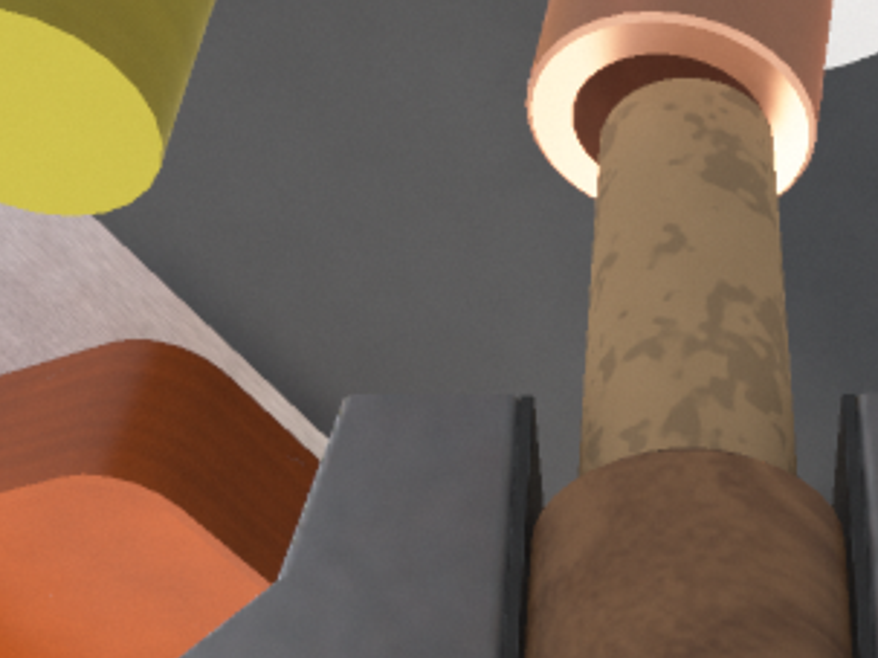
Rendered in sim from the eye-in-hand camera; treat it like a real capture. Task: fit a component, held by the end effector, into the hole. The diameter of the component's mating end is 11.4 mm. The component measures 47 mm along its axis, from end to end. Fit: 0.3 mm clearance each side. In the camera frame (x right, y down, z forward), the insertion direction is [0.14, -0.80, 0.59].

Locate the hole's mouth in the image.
(669, 127)
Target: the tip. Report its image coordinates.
(686, 145)
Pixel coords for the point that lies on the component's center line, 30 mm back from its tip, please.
(687, 537)
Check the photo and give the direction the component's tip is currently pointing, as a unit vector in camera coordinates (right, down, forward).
[0.01, -0.75, 0.66]
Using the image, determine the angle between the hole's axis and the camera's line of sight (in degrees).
46.0 degrees
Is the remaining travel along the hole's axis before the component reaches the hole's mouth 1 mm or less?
Yes
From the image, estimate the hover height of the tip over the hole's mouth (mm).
1.0 mm
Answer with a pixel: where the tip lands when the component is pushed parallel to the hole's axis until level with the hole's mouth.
(688, 134)
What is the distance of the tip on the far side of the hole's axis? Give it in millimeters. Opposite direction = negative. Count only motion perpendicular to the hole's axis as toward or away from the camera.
0.3
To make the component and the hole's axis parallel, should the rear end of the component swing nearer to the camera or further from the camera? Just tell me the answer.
Further
